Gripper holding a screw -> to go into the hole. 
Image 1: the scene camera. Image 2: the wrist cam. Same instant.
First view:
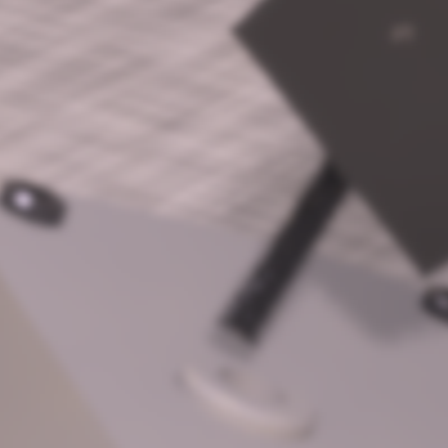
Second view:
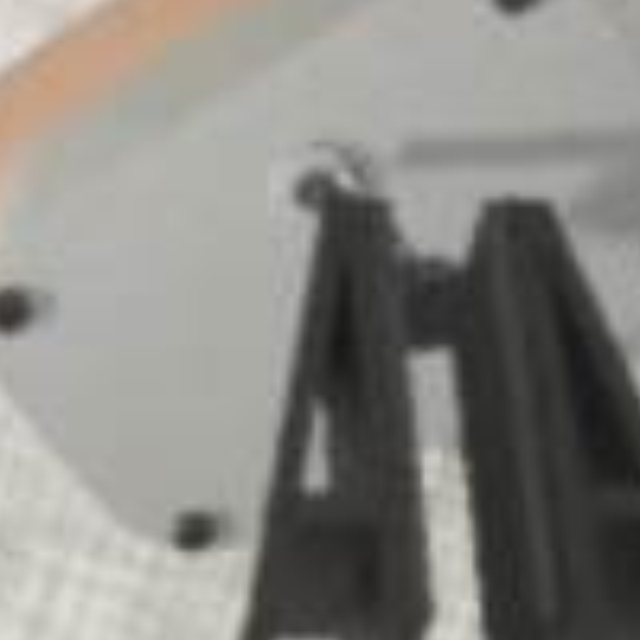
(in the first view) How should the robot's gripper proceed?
Tilt the screw's back end 9.7 deg left and 14.4 deg towards the camera, pivoting on its leading end. Move the screw 1.9 mm right and 1.6 mm towards the camera. Then push it straight in.
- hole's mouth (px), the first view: (252, 386)
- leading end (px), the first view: (235, 334)
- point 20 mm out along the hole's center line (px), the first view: (397, 46)
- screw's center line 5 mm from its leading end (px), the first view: (285, 255)
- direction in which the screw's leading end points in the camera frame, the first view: [-0.53, 0.84, 0.13]
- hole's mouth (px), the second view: (317, 191)
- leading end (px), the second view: (338, 177)
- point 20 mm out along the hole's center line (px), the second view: (350, 309)
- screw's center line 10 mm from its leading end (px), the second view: (387, 246)
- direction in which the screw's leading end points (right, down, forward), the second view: [-0.26, -0.59, 0.76]
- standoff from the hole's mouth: 1.8 mm
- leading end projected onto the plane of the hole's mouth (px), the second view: (335, 168)
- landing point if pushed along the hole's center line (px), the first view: (222, 363)
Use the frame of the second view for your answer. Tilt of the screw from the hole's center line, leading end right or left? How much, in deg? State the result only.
12.0 deg left
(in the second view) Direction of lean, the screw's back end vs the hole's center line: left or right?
right
